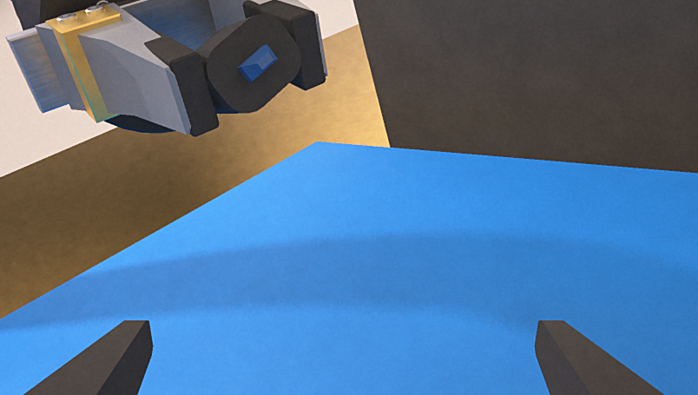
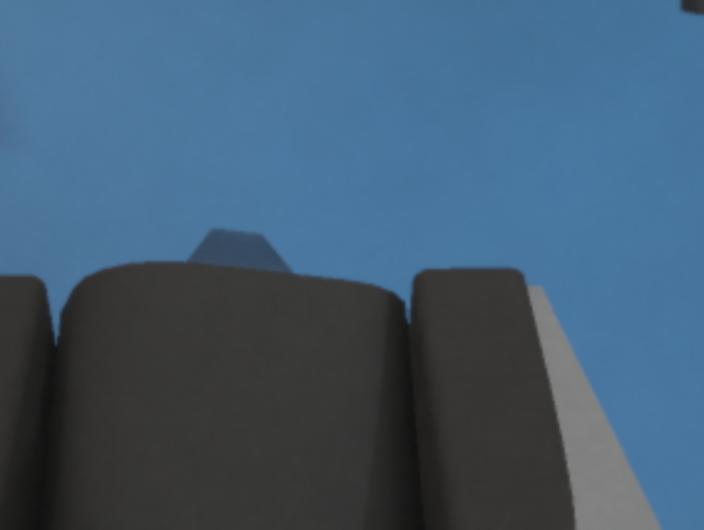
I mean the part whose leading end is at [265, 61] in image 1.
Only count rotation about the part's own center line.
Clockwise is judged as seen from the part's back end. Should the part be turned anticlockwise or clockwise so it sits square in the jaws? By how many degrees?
anticlockwise, 18.6°
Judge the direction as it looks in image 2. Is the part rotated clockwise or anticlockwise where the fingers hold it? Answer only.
clockwise
